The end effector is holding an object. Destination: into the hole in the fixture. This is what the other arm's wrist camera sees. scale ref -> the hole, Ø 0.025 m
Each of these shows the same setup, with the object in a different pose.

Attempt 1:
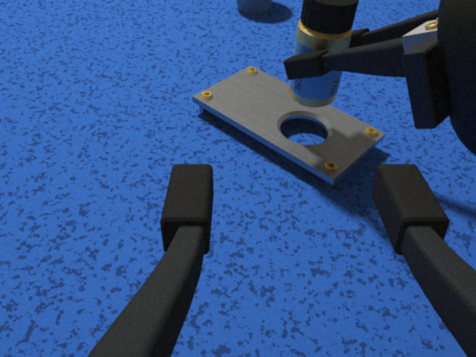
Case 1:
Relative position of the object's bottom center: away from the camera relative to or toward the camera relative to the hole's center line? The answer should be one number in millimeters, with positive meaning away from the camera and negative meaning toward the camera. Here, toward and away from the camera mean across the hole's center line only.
0.0
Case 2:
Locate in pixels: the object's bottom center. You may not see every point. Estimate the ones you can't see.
[311, 95]

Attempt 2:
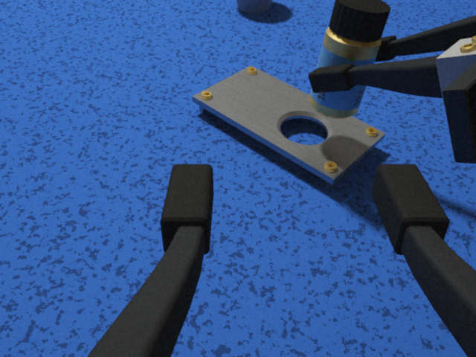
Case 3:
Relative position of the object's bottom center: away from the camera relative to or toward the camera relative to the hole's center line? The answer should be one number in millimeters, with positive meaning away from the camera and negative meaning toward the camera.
-5.7
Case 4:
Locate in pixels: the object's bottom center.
[332, 107]

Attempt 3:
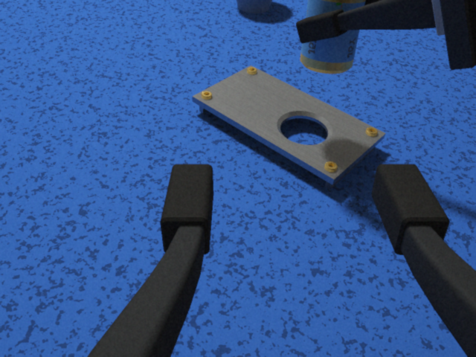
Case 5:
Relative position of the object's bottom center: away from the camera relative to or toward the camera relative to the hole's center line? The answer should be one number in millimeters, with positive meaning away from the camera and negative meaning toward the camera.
-2.1
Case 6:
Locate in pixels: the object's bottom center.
[325, 66]

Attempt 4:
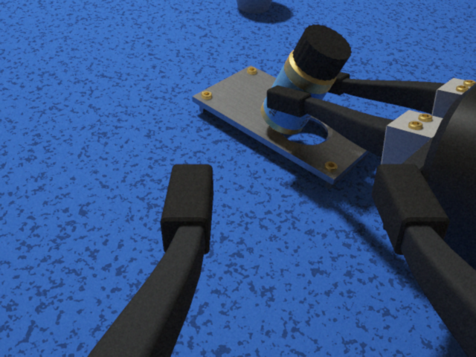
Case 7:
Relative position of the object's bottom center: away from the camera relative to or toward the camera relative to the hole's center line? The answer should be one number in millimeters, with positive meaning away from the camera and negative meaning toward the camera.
-2.9
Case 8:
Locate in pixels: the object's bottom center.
[280, 119]

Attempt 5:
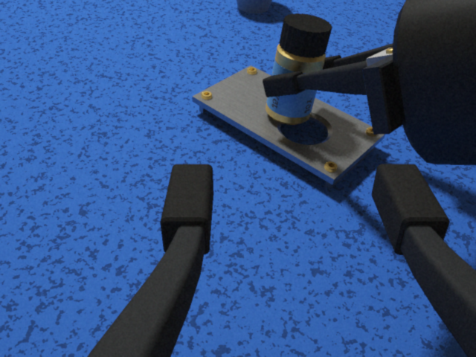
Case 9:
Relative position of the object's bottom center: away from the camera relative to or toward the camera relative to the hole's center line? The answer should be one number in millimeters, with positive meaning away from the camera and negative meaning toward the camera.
6.9
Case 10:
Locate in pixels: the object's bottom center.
[287, 114]

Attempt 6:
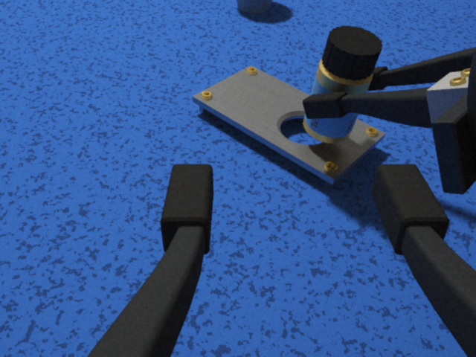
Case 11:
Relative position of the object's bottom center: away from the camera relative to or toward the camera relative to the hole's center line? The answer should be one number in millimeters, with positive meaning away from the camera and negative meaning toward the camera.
-7.1
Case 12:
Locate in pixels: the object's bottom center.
[326, 129]

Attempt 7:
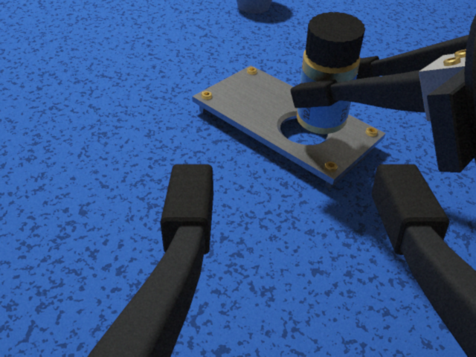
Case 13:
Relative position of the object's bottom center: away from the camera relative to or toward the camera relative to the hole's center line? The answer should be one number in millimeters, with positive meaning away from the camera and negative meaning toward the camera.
-9.8
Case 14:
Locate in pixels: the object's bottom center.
[321, 119]

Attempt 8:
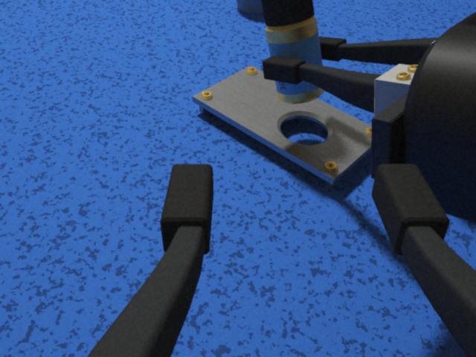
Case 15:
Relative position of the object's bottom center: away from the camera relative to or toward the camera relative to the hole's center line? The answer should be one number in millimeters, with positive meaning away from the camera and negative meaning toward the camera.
2.7
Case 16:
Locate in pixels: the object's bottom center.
[302, 95]
